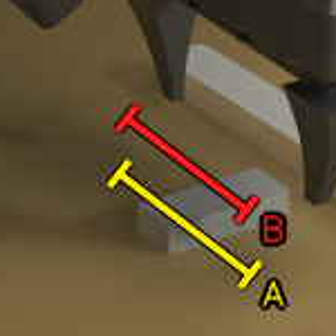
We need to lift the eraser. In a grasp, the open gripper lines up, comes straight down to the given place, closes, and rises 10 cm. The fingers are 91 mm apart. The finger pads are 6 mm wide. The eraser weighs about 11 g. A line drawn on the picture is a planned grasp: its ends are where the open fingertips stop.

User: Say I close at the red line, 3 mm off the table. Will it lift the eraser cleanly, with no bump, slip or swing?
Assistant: No.
